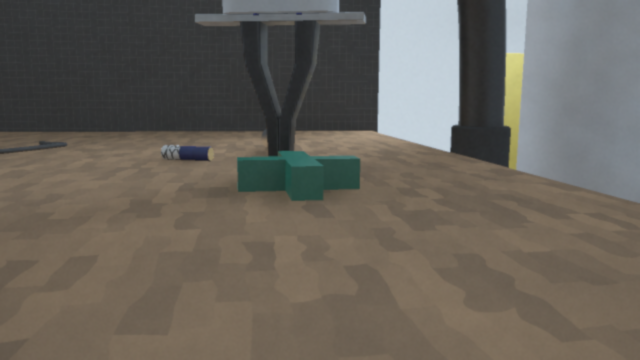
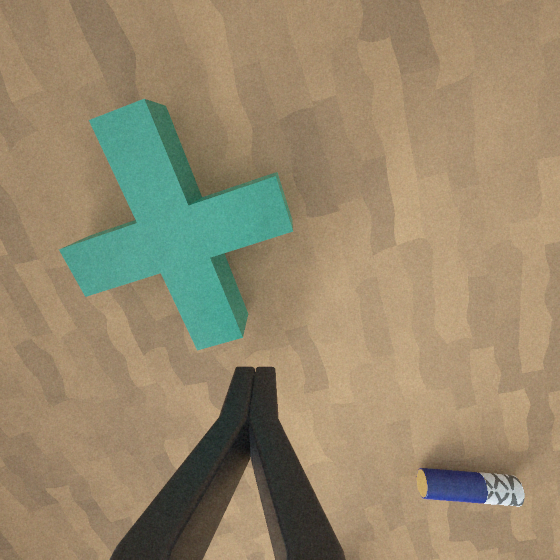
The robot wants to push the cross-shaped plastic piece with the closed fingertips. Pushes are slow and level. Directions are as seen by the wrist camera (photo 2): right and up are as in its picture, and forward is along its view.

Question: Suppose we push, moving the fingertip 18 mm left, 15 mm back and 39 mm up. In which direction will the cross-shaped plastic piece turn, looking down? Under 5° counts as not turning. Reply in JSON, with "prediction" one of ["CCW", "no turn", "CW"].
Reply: {"prediction": "no turn"}
